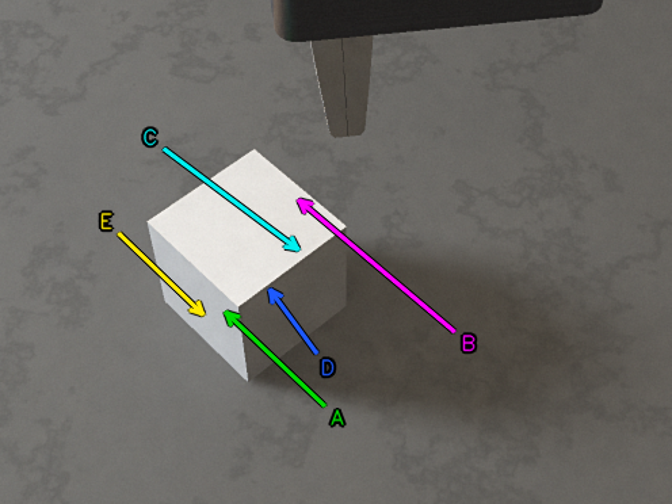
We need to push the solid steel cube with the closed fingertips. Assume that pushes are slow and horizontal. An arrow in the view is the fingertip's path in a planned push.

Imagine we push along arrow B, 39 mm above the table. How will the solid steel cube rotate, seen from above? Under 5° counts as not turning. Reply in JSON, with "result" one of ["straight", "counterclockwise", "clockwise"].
{"result": "counterclockwise"}
